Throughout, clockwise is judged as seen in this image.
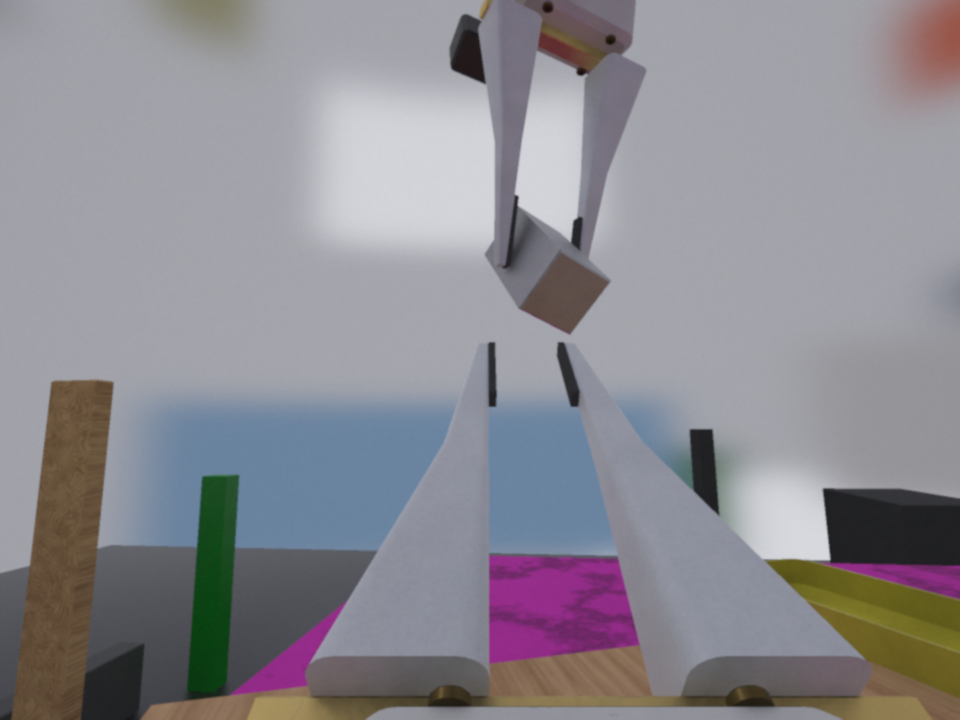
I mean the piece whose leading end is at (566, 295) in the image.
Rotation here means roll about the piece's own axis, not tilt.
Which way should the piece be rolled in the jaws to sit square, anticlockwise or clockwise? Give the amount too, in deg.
13° anticlockwise
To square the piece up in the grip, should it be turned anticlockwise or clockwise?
anticlockwise
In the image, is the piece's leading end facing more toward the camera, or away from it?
toward
